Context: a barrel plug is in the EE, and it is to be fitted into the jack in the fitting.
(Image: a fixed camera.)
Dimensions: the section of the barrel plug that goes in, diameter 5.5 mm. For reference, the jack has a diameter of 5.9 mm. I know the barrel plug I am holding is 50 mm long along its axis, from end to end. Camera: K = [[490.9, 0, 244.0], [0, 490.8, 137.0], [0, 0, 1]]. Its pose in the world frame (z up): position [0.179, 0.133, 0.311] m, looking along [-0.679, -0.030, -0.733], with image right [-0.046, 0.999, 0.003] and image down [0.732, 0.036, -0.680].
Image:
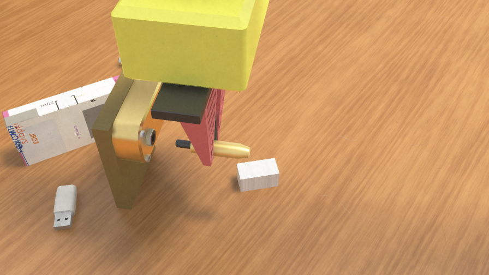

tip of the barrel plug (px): (176,143)
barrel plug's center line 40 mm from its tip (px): (234,150)
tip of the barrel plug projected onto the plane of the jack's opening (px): (152,140)
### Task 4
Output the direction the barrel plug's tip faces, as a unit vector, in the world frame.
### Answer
[-0.12, -0.99, 0.00]
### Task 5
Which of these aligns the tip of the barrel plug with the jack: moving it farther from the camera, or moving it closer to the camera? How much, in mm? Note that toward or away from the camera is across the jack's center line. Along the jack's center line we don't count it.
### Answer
Can't tell exactly from this view: probably between 8.0 mm closer and 2.0 mm farther. A closer look or another angle would help.
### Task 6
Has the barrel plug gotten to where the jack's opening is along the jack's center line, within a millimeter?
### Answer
no
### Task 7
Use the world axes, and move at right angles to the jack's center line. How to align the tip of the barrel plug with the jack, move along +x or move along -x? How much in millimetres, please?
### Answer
-x, 1.4 mm
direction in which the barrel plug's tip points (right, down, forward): [-0.99, -0.13, 0.11]
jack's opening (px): (153,137)
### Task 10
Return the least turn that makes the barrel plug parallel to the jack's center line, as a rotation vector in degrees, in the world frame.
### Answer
[0, 0, 0]
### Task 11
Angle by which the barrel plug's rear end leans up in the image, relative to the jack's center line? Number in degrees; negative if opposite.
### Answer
0
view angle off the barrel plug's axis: 76°
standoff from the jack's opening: 16.2 mm
